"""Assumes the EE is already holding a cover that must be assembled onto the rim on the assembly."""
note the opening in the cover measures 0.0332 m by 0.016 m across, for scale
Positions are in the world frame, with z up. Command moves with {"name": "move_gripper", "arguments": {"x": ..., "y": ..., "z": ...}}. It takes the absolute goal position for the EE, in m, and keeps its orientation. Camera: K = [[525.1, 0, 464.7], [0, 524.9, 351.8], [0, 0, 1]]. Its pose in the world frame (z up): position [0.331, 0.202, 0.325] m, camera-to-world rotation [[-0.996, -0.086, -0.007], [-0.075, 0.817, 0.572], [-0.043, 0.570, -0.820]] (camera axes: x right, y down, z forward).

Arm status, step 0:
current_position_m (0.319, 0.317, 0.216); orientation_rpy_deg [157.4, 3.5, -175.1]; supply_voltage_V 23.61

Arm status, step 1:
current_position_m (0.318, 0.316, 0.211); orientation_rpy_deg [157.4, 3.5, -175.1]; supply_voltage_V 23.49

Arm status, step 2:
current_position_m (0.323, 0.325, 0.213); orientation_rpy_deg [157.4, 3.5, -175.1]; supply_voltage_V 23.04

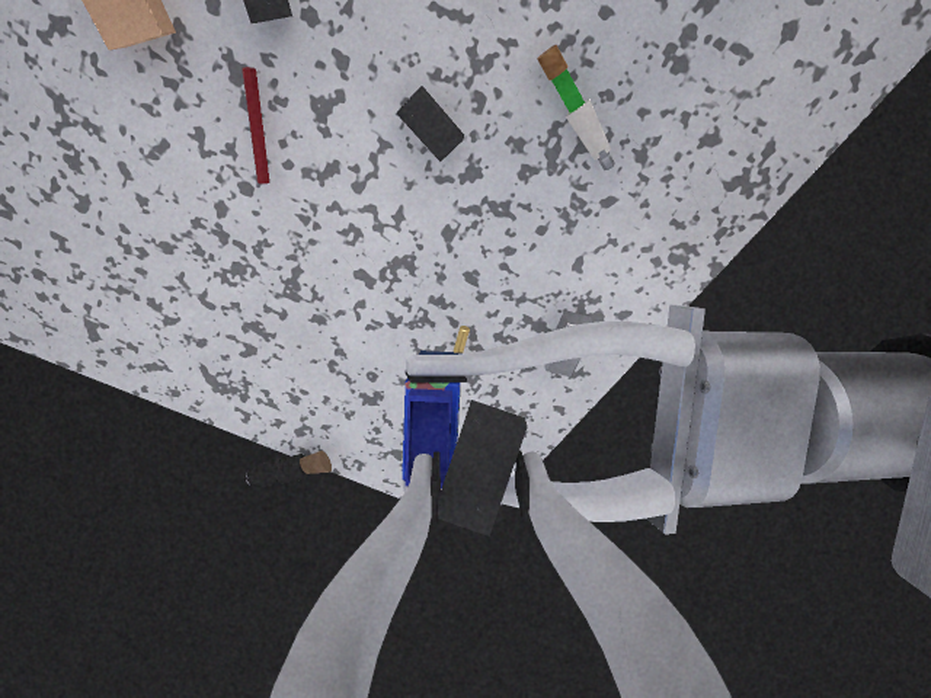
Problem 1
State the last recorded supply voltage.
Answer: 23.04 V
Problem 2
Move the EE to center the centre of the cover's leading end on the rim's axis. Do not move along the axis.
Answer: {"name": "move_gripper", "arguments": {"x": 0.341, "y": 0.322, "z": 0.212}}
